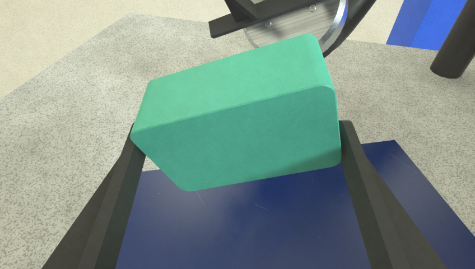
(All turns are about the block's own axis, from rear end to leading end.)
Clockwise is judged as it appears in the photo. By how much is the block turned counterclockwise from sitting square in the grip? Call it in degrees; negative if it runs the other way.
18
